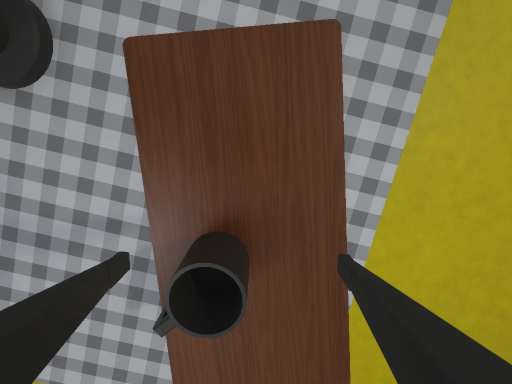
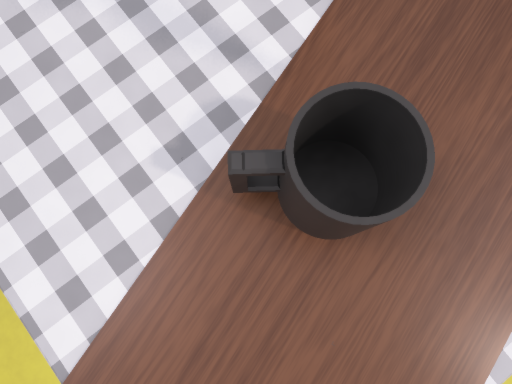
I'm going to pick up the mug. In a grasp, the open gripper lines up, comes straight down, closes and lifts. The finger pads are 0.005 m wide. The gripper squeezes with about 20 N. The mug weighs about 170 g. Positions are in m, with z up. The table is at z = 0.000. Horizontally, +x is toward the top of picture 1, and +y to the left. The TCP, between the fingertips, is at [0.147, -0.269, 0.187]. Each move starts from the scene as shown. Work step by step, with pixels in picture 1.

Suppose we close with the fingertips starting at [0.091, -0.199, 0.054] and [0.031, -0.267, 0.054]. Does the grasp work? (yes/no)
Open fingertips: [169, 259] and [244, 319]
Their height above the table: 0.054 m
Way in: clear.
The fingers overlap it by 0.027 m from their tips.
Width at the pads: 0.066 m
Once gripped, the pads press on it about 10° from head-on.
Weight: about 170 g
Center of mass: [208, 279], 0.003 m horizontally from the middle of where it's gripped
The pads can hold that.
Answer: yes

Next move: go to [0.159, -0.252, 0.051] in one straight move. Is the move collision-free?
Path of the gripper's tip: [233, 261] to [225, 183]
Height above the table: 0.187 m to 0.051 m
Nothing is in the way.
Answer: Yes.

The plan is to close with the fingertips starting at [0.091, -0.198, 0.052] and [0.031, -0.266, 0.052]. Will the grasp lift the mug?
Open fingertips: [168, 258] and [243, 318]
Their height above the table: 0.052 m
Way in: clear.
The fingers overlap it by 0.029 m from their tips.
Width at the pads: 0.066 m
Once gripped, the pads press on it about 10° from head-on.
Weight: about 170 g
Center of mass: [208, 279], 0.001 m horizontally from the middle of where it's gripped
The pads can hold that.
Answer: Yes

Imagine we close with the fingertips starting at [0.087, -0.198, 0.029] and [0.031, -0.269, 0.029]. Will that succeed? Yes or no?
Open fingertips: [174, 253] and [247, 305]
Their height above the table: 0.029 m
Way in: clear.
The fingers overlap it by 0.052 m from their tips.
Width at the pads: 0.066 m
Once gripped, the pads press on it about 10° from head-on.
Weight: about 170 g
Center of mass: [208, 279], 0.001 m horizontally from the middle of where it's gripped
The pads can hold that.
Answer: Yes

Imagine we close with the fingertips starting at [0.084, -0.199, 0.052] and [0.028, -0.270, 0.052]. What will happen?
Open fingertips: [169, 266] and [247, 321]
Their height above the table: 0.052 m
Way in: clear.
The fingers overlap it by 0.030 m from their tips.
Width at the pads: 0.066 m
Once gripped, the pads press on it about 10° from head-on.
Weight: about 170 g
Center of mass: [208, 279], 0.003 m horizontally from the middle of where it's gripped
The pads can hold that.
Answer: It's held firmly, and lifts cleanly.
